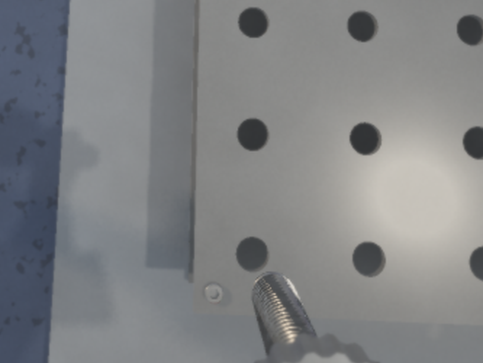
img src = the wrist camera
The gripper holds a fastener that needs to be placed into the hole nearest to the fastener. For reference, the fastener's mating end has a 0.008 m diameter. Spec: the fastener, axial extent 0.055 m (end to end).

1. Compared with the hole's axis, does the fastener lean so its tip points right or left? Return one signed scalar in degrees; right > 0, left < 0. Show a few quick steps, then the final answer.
Tip at (273, 294)
20 mm back along its center line: (287, 333)
If it were straight, that would be at (293, 328)
The difference has a component of 5.7 px left
At about 6.58 px/mm, that's 5.7 / 6.58 = 0.9 mm
Its tail end leans asin(0.9 / 20) = 3° that way, so its tip points right
So: 3
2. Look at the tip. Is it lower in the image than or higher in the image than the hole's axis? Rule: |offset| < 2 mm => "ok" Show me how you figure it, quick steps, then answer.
Tip at (273, 294), hole at (252, 254)
Gap along the axis ≈ 78.1 mm
Pushed straight in, it lands at (230, 221)
Its miss has a component of 32.6 px up in the image
Scale that way ≈ 3.8 px/mm
Offset = 32.6 / 3.8 = 8.6 mm
So: Higher
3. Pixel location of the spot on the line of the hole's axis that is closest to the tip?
(308, 346)
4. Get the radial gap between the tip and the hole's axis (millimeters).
10.4
